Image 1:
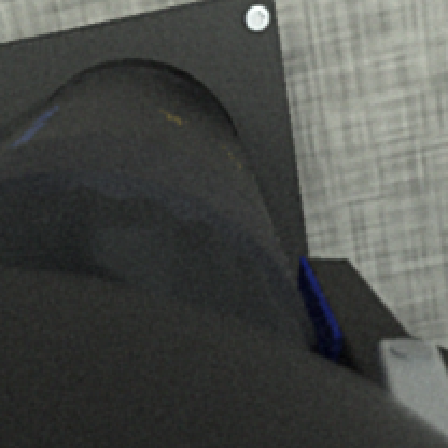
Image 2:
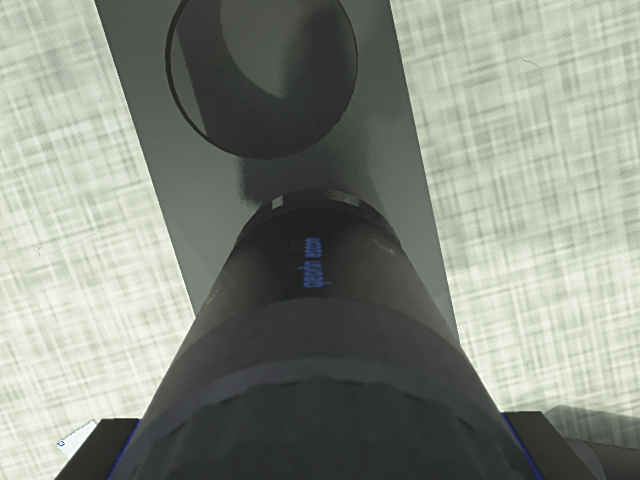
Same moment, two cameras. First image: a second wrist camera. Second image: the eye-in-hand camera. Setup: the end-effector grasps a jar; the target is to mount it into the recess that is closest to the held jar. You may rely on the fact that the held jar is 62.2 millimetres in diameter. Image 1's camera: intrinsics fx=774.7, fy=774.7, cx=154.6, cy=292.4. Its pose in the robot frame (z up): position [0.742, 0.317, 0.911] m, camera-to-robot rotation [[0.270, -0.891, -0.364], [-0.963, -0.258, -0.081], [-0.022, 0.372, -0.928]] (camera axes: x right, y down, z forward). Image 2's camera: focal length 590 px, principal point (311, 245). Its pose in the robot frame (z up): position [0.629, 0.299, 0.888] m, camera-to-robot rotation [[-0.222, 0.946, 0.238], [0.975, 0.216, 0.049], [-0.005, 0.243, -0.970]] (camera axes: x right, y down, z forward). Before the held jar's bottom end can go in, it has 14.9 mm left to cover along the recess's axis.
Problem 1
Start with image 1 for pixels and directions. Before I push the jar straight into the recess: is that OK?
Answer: Yes. It's lined up and straight, so push it straight in.
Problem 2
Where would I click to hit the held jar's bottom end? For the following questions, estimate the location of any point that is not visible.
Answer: (132, 182)
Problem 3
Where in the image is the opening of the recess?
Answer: (134, 170)
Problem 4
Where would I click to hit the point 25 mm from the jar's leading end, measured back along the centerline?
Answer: (127, 206)
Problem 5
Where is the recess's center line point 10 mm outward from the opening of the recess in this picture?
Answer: (132, 178)
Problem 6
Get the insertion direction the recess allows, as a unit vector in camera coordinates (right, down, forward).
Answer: [0.02, -0.37, 0.93]
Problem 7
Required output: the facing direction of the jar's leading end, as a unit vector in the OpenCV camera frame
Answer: [0.02, -0.37, 0.93]
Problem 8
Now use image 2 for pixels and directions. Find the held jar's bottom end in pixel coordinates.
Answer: (317, 289)
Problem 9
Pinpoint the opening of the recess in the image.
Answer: (317, 276)
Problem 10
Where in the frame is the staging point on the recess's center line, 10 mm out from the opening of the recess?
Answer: (317, 284)
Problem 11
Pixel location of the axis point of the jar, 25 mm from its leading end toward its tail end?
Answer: (317, 316)
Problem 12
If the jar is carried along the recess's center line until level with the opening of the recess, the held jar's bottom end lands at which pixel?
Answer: (317, 276)
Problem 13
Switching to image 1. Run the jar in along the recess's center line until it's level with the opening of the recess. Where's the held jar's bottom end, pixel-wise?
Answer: (134, 170)
